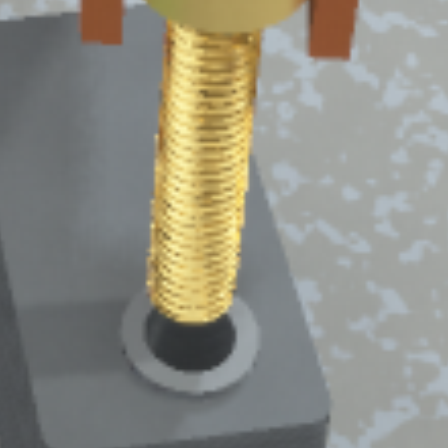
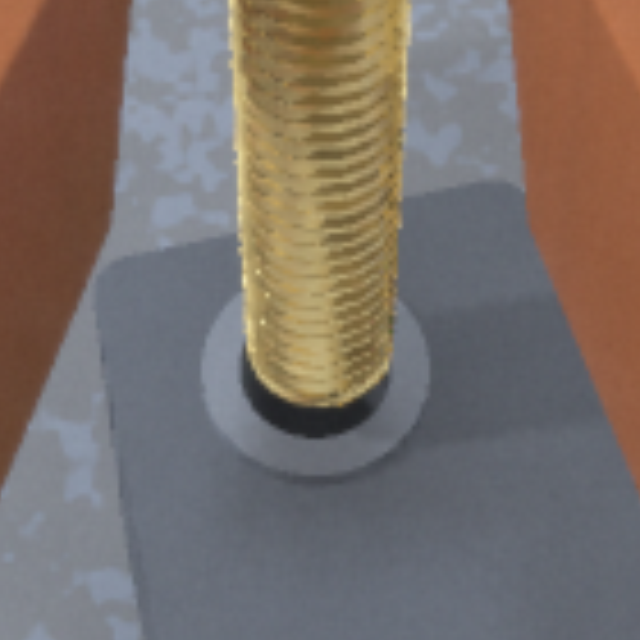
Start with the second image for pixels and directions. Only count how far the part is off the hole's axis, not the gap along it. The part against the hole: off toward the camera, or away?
toward the camera
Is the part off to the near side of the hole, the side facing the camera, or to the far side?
near
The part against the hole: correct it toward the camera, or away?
away
